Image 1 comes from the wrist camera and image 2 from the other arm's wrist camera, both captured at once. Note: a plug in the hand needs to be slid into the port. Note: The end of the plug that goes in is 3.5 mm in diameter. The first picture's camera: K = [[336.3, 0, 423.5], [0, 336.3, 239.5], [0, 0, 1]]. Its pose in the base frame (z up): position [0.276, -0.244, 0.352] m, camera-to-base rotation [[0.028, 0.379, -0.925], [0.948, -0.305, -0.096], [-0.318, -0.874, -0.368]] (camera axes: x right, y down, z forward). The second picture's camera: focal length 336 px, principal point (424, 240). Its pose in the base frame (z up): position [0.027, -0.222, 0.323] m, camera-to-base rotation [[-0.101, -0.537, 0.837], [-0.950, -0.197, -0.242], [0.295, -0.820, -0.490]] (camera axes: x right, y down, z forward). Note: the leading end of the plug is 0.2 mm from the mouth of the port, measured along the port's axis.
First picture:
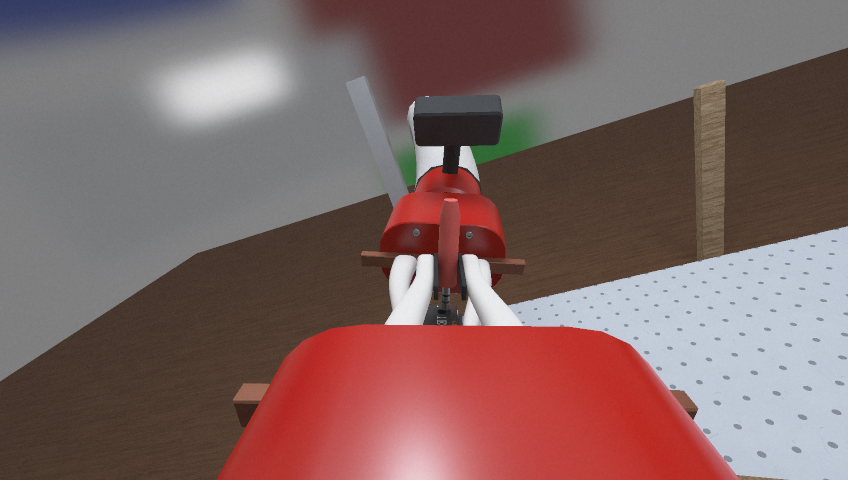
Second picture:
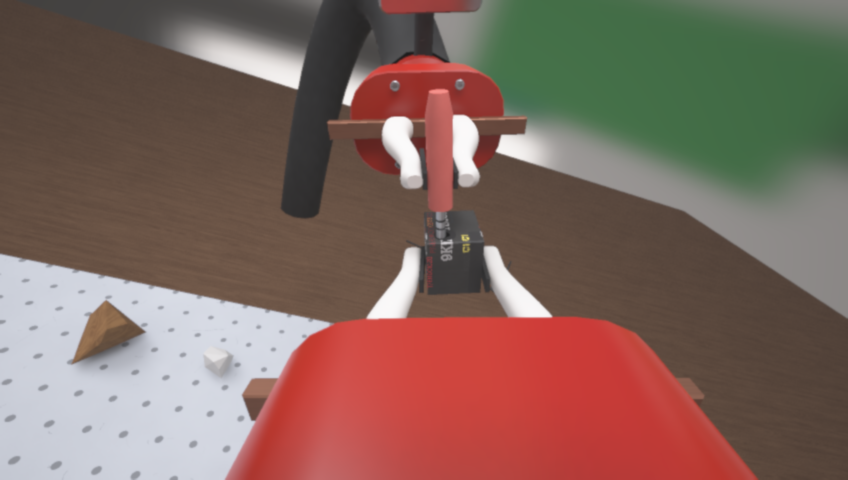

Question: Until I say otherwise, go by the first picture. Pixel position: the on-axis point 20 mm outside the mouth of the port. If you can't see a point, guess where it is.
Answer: (442, 274)
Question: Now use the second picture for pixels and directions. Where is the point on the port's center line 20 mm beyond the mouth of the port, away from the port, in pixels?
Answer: (445, 188)
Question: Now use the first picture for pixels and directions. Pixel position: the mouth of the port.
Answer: (441, 311)
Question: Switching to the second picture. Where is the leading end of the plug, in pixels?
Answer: (440, 237)
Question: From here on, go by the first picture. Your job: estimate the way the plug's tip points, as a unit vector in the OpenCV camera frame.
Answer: [-0.02, 0.94, 0.35]
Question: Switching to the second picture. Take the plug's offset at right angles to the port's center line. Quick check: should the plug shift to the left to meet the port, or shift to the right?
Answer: It should shift to the right.
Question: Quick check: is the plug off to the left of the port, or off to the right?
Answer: It's off to the left.
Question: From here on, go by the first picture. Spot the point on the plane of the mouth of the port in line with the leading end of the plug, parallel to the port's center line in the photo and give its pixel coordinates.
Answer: (445, 309)
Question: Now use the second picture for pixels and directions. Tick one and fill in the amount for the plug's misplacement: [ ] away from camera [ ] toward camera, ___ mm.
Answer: Toward camera, 2.0 mm
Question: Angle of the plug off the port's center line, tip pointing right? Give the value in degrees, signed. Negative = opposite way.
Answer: 1
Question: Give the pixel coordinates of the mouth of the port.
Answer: (444, 234)
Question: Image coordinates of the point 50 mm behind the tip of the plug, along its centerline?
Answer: (438, 104)
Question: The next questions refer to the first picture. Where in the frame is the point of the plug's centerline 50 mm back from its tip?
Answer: (450, 208)
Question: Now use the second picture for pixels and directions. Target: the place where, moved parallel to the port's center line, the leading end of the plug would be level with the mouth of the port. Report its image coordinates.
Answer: (440, 237)
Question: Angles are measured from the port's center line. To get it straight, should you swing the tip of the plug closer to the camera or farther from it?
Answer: closer
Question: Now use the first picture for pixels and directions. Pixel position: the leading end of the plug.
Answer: (445, 309)
